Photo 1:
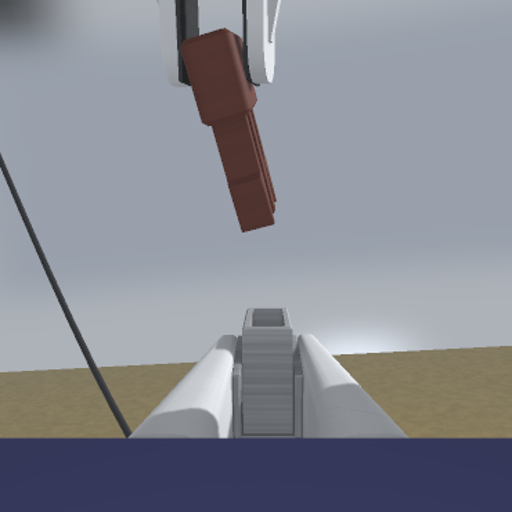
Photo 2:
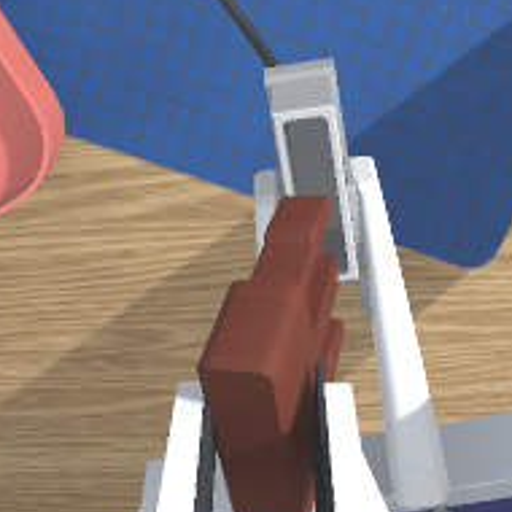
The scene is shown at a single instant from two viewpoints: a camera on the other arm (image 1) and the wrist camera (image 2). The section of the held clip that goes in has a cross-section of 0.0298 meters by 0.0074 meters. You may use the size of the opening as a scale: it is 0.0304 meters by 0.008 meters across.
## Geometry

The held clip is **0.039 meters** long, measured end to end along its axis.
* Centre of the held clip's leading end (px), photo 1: [260, 214]
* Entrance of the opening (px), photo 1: [267, 316]
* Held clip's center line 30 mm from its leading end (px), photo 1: [224, 82]
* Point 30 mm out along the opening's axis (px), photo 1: [266, 191]
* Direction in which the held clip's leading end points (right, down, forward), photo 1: [0.27, 0.89, 0.36]
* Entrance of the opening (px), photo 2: [316, 200]
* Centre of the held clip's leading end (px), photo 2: [314, 267]
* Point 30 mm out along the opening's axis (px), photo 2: [323, 269]
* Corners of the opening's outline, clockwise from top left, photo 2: [281, 121], [326, 114], [350, 273], [307, 280]
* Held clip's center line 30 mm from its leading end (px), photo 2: [271, 408]
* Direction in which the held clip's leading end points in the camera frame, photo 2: [0.24, -0.60, 0.76]
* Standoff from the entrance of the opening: 0.0245 m
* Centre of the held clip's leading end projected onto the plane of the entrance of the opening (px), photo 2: [310, 211]
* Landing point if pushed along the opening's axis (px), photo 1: [261, 317]

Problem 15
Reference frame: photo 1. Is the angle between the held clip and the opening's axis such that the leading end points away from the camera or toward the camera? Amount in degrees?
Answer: Away, 13°

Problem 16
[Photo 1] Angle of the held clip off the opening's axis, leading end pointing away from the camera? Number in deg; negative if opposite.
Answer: 13

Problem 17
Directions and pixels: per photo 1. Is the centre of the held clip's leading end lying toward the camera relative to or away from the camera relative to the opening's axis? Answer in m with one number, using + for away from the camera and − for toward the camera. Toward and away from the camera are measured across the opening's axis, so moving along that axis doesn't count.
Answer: -0.0019

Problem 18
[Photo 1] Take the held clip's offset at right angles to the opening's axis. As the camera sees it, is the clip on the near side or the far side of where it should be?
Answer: the near side

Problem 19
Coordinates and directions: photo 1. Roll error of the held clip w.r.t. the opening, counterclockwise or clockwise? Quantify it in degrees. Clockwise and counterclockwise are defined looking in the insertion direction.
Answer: Clockwise, 3°

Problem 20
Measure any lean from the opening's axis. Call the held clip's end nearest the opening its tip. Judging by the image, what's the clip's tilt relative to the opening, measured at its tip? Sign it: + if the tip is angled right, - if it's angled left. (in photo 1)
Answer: 15°

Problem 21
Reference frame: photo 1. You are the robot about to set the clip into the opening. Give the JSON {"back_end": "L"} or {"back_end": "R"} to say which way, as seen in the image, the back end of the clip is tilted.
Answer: {"back_end": "L"}

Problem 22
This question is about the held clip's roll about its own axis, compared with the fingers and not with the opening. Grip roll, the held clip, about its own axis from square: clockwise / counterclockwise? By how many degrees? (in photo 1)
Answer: Counterclockwise, 8°

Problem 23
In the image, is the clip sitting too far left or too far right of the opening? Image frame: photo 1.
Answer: Left

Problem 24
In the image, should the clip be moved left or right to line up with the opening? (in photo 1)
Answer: Right
